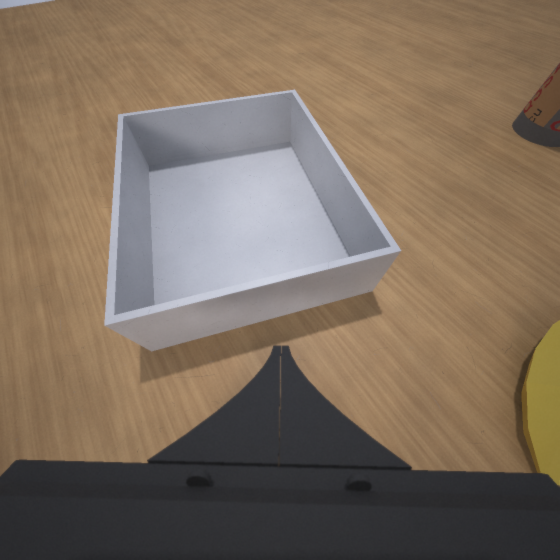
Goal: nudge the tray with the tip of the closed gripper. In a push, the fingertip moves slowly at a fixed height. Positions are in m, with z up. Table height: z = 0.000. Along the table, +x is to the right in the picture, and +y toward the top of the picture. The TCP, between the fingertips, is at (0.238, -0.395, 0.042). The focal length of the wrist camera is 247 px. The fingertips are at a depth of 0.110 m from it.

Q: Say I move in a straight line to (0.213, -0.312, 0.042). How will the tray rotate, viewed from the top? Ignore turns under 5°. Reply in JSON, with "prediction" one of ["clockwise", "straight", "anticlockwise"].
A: {"prediction": "straight"}

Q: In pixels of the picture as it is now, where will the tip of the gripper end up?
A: (240, 212)

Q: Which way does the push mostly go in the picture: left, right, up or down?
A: up
